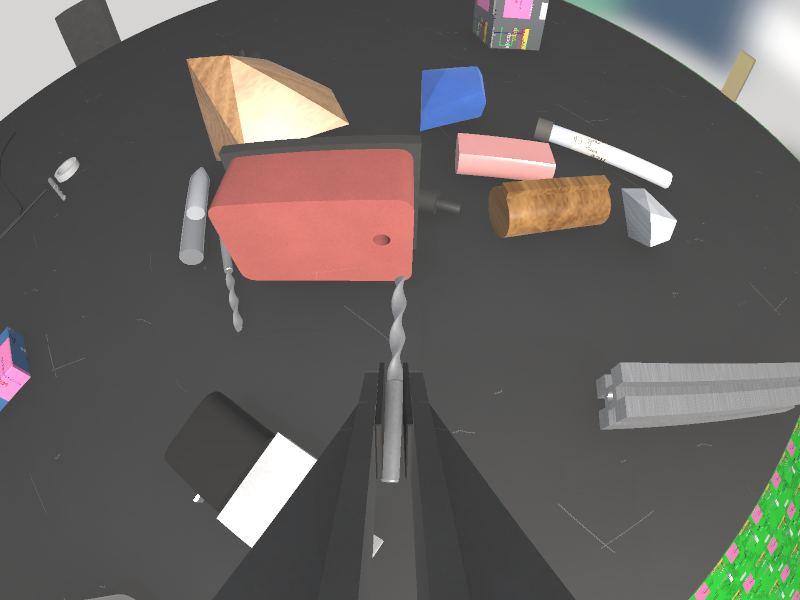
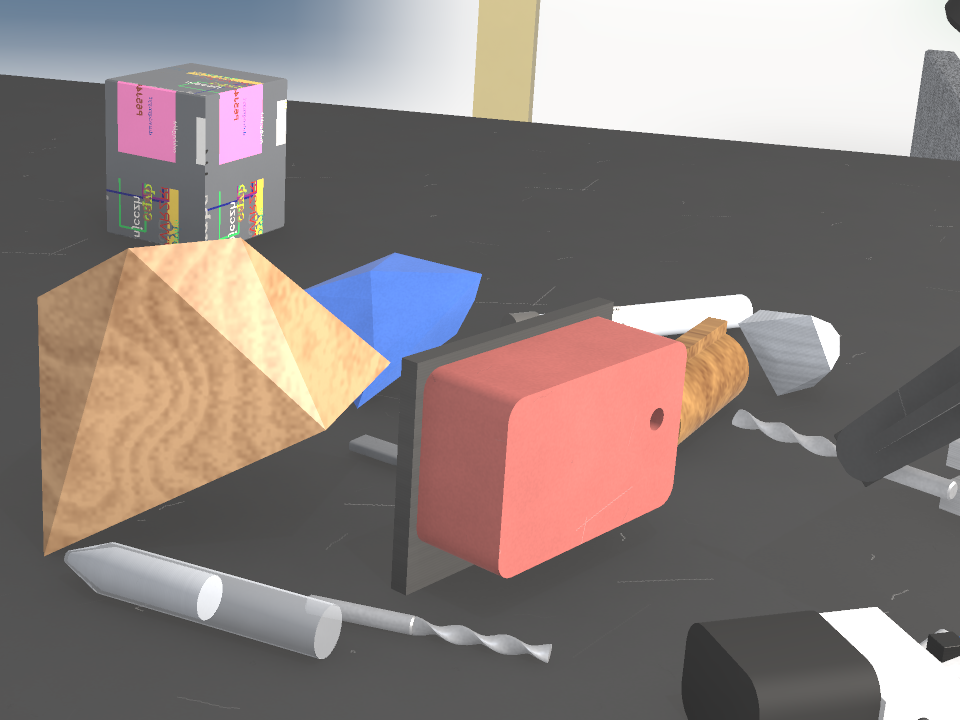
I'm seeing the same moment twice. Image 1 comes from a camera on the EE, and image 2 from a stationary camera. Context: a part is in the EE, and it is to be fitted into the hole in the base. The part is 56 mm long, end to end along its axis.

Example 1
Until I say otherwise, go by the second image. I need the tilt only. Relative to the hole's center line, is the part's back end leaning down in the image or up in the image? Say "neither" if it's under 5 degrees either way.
neither
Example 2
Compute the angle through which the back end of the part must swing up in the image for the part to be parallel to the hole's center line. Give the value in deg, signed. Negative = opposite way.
0
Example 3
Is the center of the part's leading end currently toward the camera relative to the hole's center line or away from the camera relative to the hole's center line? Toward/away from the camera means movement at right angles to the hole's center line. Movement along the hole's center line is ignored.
away
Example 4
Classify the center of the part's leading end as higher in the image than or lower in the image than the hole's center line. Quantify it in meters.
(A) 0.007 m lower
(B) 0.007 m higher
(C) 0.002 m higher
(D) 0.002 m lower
B
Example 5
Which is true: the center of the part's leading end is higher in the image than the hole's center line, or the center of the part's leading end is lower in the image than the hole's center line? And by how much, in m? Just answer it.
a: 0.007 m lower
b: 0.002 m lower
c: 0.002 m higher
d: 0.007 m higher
d
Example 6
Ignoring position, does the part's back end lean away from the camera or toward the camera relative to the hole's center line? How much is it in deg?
toward, 1 degree
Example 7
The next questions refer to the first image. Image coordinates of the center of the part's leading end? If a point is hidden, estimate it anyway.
(400, 278)
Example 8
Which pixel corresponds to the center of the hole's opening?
(381, 240)
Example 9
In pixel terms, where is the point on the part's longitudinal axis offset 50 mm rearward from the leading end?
(391, 455)
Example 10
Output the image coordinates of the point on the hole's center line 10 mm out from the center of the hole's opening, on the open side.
(380, 264)
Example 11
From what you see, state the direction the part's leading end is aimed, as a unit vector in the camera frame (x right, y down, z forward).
[0.05, -0.86, 0.51]
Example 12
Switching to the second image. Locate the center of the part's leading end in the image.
(736, 416)
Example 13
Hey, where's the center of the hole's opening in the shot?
(656, 419)
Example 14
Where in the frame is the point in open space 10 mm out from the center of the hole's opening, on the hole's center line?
(691, 431)
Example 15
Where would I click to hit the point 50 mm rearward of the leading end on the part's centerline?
(926, 482)
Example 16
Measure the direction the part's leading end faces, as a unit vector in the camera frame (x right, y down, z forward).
[-0.73, -0.26, 0.62]
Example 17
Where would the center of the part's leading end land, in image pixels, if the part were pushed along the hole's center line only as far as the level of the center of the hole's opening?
(673, 395)
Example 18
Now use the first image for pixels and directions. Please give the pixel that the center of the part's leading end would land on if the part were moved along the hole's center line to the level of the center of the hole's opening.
(401, 231)
